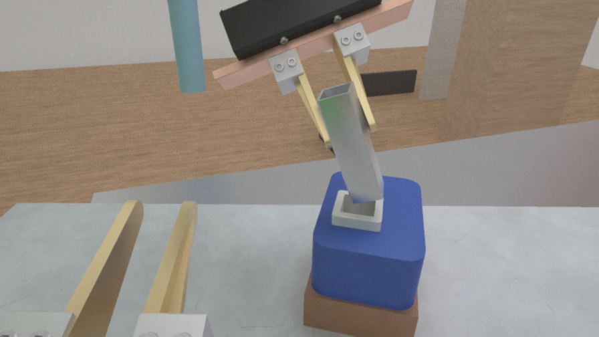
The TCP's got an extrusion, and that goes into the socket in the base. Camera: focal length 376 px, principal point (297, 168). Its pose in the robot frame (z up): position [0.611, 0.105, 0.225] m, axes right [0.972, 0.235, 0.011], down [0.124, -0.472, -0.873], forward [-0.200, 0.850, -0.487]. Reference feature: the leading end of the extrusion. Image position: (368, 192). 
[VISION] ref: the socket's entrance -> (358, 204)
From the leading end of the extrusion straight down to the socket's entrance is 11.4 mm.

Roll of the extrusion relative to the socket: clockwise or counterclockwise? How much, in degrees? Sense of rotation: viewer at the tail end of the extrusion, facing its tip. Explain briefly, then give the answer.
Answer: Across its tip, its midline runs from (353, 195) to (383, 190)
Matched to the socket, that would run from (353, 195) to (383, 190)
So it's rolled about 0°
Answer: 0 deg

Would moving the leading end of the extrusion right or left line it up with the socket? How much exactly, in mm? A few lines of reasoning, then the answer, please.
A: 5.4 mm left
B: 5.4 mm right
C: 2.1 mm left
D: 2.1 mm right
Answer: Tip at (368, 192), socket at (358, 204)
Gap along the axis ≈ 11.4 mm
Pushed straight in, it lands at (366, 207)
Its miss has a component of 8.1 px right
Scale that way ≈ 1.51 px/mm
Offset = 8.1 / 1.51 = 5.4 mm
Answer: A

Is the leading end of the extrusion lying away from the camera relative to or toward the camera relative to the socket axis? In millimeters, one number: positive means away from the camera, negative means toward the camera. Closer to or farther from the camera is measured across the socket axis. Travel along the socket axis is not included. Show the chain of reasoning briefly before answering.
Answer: Tip at (368, 192), socket at (358, 204)
Gap along the axis ≈ 11.4 mm
Pushed straight in, it lands at (366, 207)
Its miss has a component of 1.4 px toward the camera
Scale that way ≈ 0.84 px/mm
Offset = 1.4 / 0.84 = 1.7 mm
Answer: -1.7

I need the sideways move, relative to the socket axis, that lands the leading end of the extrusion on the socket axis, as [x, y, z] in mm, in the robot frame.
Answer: [-5.4, 1.5, 0.0]

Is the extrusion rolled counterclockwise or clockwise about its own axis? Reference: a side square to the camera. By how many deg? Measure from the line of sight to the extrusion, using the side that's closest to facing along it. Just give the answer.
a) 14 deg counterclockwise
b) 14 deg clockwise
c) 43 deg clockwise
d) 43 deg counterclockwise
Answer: b

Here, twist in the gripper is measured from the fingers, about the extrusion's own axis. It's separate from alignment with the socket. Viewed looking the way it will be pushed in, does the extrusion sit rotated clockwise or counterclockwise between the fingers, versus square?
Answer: clockwise

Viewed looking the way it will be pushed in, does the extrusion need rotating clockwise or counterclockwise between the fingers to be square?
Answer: counterclockwise

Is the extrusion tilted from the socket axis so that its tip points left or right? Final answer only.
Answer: Right

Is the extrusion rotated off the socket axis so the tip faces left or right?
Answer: Right
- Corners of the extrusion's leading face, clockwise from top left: (355, 187), (384, 182), (382, 199), (351, 204)
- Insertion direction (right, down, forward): [-0.01, 0.87, 0.49]
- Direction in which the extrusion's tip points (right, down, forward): [0.34, 0.84, 0.42]
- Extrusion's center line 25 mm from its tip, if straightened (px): (372, 159)
